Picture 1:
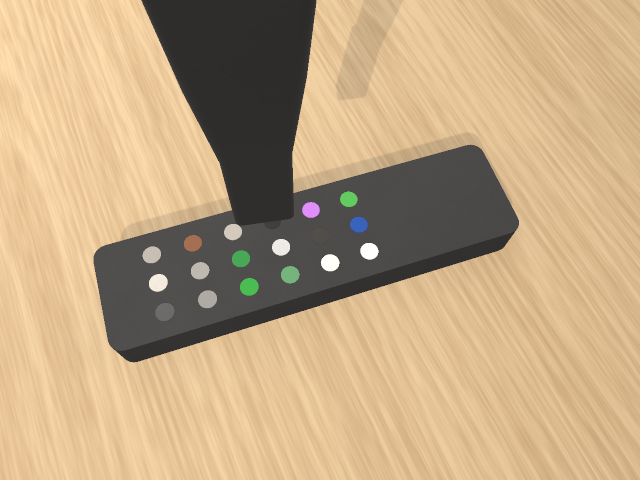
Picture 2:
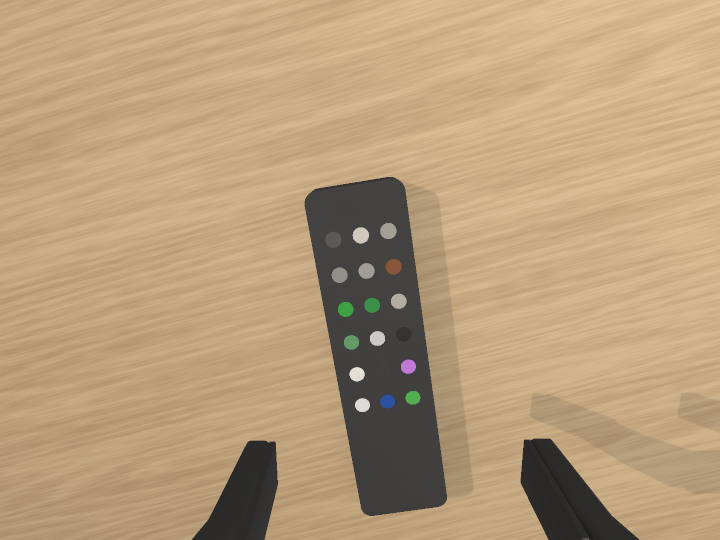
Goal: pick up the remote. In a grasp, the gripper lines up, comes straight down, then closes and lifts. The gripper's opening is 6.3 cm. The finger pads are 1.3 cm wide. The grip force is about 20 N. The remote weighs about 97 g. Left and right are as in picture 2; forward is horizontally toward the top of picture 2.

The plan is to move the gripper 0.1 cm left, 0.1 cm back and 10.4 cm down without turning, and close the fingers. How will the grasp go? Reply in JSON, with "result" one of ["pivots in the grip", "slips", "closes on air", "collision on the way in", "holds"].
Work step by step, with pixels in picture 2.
Open fingertips: [310, 325] and [444, 324]
Their height above the table: 0.9 cm
Way in: clear.
The fingers overlap it by 0.9 cm from their tips.
Width at the pads: 4.5 cm
Once gripped, the pads press on it about 10° from head-on.
Weight: about 97 g
Center of mass: [380, 354], 1.5 cm horizontally from the middle of where it's gripped
The pads can hold that.
Answer: {"result": "holds"}
